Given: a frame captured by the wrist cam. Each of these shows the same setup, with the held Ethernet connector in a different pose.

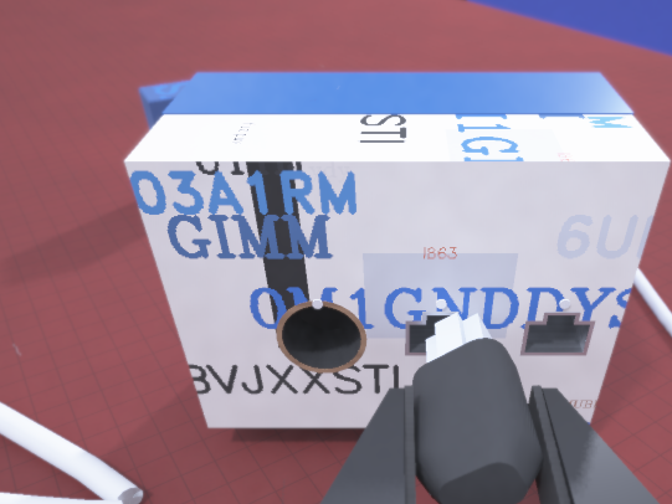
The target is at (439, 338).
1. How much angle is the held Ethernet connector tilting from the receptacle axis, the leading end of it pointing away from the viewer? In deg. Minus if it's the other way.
8.8
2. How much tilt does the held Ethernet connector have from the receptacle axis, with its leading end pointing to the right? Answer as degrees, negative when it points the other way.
-0.8
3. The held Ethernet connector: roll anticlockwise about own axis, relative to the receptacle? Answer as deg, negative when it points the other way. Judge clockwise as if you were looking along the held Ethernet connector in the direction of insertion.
30.7

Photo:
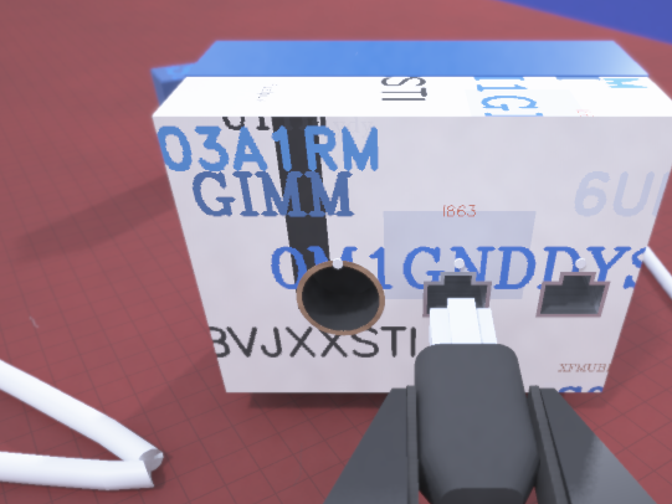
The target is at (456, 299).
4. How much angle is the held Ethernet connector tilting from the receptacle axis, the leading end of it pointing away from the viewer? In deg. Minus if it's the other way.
0.0
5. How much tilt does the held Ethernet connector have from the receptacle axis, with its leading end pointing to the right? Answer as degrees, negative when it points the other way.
0.0
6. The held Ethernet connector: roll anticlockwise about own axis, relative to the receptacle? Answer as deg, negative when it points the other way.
0.0

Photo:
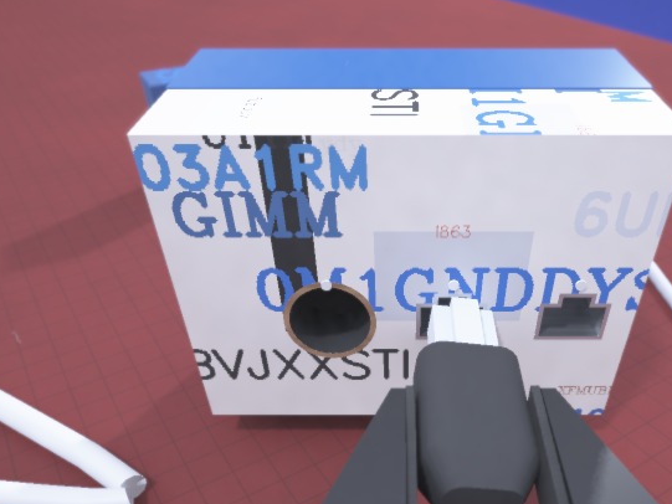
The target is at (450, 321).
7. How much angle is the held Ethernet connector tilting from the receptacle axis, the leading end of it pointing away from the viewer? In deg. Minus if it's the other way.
0.0
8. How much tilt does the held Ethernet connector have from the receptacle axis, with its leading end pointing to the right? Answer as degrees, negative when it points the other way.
0.0
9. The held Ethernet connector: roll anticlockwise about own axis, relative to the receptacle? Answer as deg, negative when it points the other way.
-7.0

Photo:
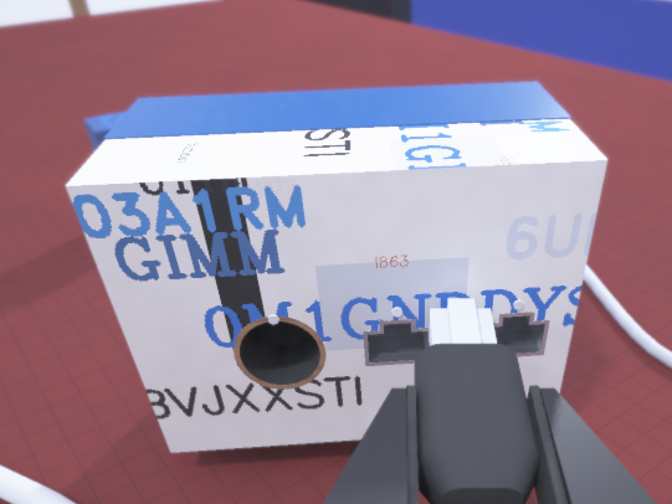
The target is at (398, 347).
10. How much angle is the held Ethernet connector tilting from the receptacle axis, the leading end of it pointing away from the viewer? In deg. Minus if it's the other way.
-1.0
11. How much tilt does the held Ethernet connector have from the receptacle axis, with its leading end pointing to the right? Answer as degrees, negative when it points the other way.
4.8
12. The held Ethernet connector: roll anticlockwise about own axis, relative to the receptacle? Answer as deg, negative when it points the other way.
-1.0

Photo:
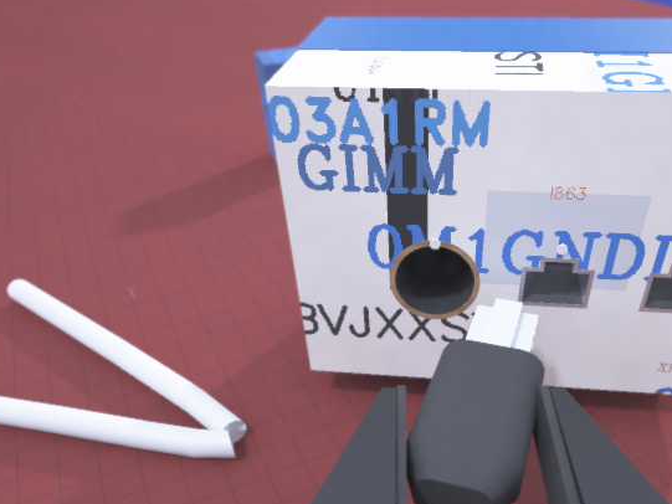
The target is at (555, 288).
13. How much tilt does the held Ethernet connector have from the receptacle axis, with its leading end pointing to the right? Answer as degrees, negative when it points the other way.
9.7
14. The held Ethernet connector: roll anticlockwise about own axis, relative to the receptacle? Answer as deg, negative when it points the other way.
-1.2
